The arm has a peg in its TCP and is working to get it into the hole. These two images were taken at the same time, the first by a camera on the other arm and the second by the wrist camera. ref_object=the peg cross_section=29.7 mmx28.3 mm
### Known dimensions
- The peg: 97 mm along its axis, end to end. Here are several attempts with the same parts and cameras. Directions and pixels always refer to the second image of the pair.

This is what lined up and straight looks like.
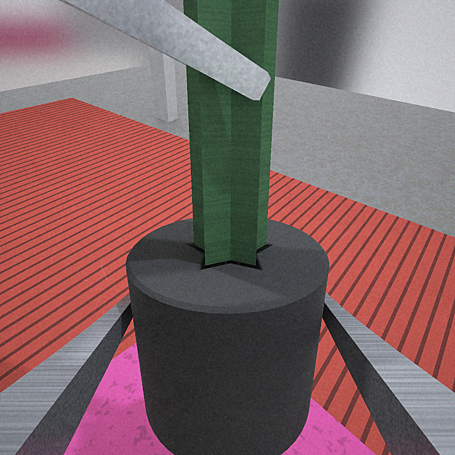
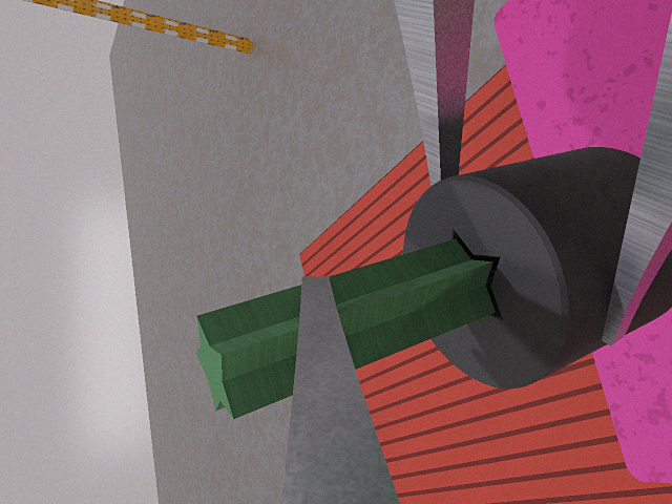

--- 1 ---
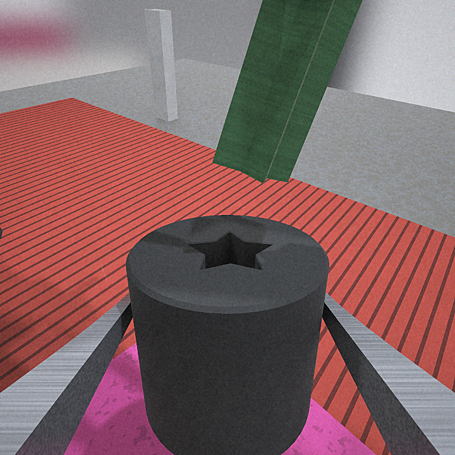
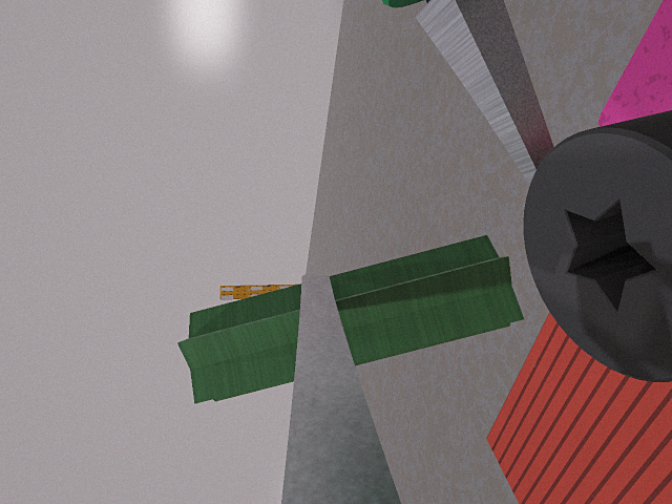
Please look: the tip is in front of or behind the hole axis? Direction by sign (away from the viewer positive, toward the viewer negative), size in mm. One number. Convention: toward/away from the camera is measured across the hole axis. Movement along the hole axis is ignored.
6
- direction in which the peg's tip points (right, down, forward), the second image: [0.97, -0.26, -0.03]
